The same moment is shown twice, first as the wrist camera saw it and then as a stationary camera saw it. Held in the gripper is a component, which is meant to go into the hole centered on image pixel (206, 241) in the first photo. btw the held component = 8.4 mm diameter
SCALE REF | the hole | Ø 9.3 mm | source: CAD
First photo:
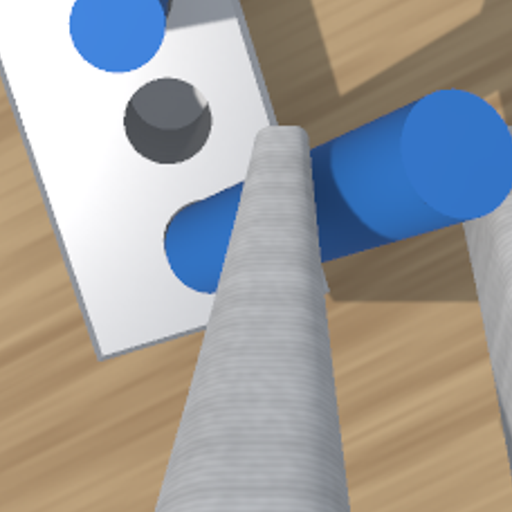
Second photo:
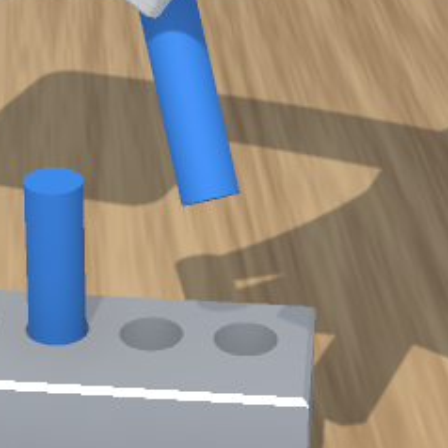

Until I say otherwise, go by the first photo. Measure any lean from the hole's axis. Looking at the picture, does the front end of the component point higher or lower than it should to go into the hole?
lower

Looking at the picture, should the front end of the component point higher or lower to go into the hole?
higher

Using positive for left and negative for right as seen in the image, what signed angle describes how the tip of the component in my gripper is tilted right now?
21°

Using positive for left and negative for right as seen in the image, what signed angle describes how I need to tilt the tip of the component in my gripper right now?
-21°

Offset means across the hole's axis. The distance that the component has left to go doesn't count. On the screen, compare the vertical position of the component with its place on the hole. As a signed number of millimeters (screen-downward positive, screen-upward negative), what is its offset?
-5.5 mm
